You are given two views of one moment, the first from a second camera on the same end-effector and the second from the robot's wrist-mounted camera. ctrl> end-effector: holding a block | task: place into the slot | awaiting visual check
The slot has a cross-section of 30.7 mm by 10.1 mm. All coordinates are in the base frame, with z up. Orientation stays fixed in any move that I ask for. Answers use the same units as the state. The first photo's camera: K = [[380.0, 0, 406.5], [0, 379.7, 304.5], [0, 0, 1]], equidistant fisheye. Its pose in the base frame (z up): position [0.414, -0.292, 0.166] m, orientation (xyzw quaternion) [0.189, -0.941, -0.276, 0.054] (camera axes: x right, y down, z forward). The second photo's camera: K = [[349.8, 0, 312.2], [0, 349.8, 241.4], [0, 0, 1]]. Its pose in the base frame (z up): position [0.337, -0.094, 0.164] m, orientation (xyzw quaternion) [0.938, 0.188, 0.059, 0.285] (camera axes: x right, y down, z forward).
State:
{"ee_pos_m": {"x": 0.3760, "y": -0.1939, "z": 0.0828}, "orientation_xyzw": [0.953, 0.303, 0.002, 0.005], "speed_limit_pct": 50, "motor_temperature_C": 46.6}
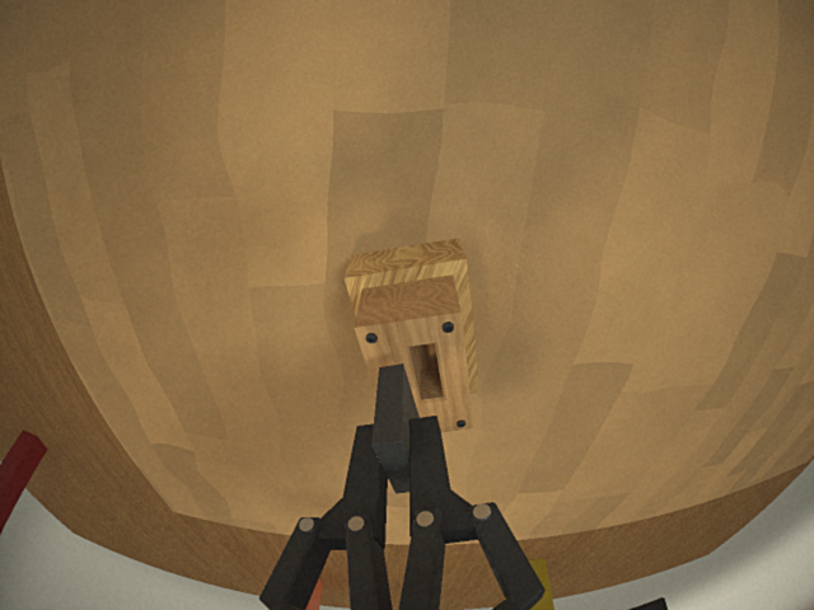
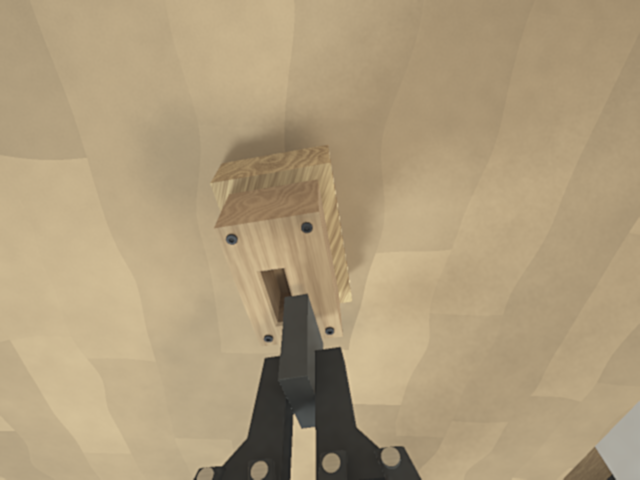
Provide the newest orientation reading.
[0.953, 0.303, 0.002, 0.005]

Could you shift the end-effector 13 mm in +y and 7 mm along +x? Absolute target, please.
{"x": 0.3830, "y": -0.1809, "z": 0.0828}

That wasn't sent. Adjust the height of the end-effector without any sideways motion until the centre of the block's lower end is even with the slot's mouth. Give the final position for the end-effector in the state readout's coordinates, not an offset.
{"x": 0.3760, "y": -0.1939, "z": 0.0711}
